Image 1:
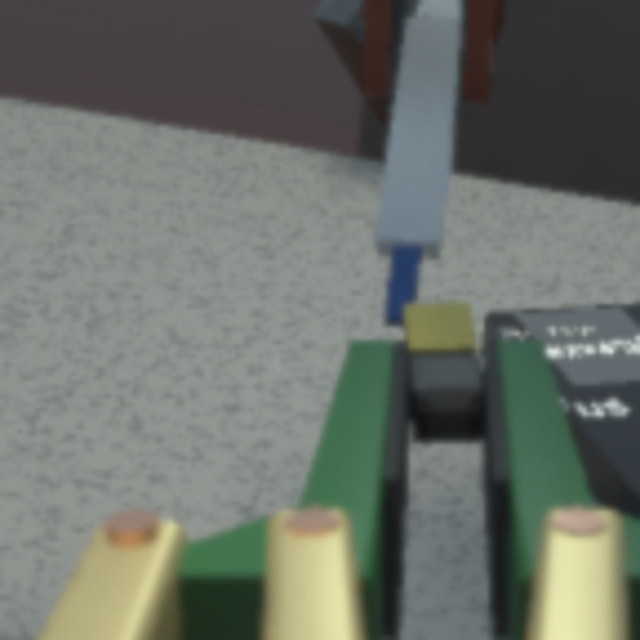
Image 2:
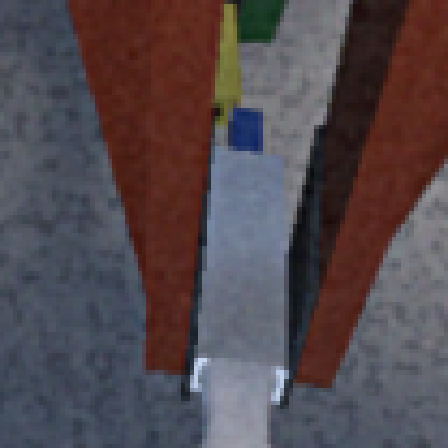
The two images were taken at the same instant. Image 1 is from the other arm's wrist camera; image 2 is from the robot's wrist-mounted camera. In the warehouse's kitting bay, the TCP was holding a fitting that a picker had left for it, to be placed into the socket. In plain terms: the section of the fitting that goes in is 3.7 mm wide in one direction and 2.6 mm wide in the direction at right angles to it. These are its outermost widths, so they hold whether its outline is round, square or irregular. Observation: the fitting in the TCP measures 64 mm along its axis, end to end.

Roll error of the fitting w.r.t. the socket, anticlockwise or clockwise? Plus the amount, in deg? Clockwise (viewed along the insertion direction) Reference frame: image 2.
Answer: Can't tell exactly from this view: somewhere between 15° clockwise and 25° anticlockwise. A closer look or another angle would help.
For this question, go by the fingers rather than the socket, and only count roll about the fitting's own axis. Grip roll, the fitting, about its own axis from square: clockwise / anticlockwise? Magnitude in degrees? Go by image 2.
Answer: Can't tell exactly from this view: probably between 39° clockwise and 2° anticlockwise. A closer look or another angle would help.
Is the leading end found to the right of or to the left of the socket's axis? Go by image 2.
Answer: Right
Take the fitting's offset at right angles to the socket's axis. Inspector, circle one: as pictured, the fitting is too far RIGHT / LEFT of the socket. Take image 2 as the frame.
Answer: Right
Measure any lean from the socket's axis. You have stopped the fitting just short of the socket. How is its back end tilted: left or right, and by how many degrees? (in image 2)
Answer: Left, 4°
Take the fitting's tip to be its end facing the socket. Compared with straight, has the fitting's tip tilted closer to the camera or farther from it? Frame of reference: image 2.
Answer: Farther from the camera.
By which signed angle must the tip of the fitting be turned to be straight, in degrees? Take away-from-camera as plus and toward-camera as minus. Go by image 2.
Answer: -31°
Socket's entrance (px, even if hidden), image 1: (436, 327)
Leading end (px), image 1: (398, 322)
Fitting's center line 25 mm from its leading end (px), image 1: (418, 168)
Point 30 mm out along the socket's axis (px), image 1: (424, 232)
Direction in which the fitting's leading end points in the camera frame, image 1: [-0.10, 0.86, -0.50]
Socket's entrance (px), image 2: (203, 112)
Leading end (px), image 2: (246, 117)
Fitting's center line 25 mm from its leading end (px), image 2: (242, 231)
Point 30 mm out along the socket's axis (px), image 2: (222, 346)
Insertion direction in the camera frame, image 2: [-0.04, -0.94, 0.35]
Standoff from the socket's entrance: 1 mm
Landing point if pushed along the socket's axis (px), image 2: (245, 109)
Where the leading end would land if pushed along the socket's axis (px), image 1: (398, 326)
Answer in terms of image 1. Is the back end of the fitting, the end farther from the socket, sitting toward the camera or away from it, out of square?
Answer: Toward the camera
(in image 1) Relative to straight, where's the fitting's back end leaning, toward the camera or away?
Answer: It's leaning toward the camera.
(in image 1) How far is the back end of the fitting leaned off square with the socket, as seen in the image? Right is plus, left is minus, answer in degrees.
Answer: 11°
